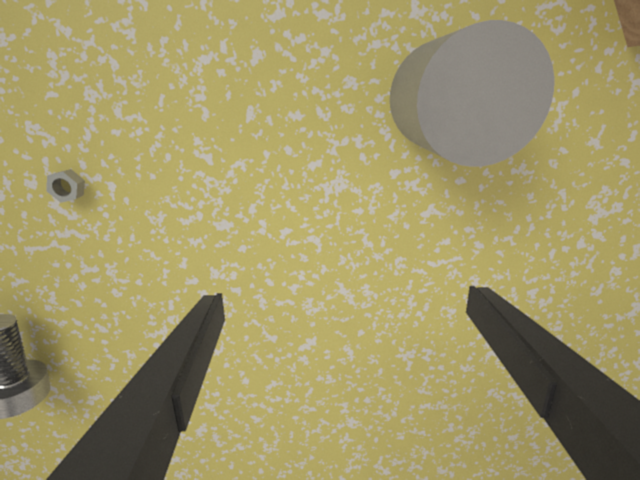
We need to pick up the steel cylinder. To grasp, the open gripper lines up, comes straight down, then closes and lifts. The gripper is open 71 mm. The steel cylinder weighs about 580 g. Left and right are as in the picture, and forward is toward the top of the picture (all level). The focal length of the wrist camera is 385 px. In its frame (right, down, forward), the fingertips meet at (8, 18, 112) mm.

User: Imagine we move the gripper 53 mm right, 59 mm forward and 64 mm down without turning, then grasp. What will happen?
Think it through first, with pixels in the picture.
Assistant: Open fingertips: (379, 88) and (556, 85)
Their height above the table: 18 mm
Way in: clear.
The fingers overlap it by 28 mm from their tips.
Width at the pads: 45 mm
Once gripped, the pads press on it head-on.
Weight: about 580 g
Center of mass: (459, 96), 4 mm horizontally from the middle of where it's gripped
The pads can hold that.
Answer: It's held firmly, and lifts cleanly.

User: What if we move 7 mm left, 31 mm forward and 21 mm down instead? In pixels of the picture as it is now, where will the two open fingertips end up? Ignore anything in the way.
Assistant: (204, 185) and (431, 180)

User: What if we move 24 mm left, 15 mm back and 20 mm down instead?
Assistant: (170, 314) and (372, 308)

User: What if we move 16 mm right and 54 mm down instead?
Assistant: (289, 238) and (456, 234)

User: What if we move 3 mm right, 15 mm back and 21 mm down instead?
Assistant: (247, 311) and (445, 305)
